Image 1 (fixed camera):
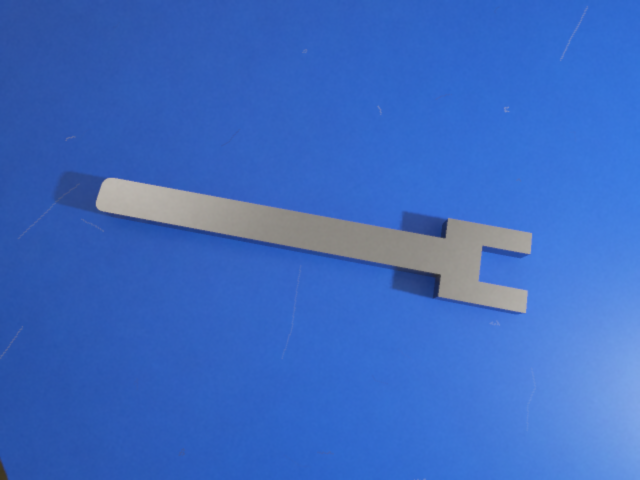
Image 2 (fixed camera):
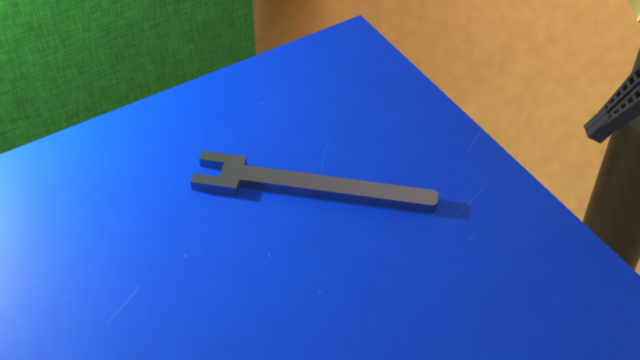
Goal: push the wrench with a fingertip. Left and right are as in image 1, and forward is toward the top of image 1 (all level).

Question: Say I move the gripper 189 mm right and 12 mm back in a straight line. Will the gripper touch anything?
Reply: No.
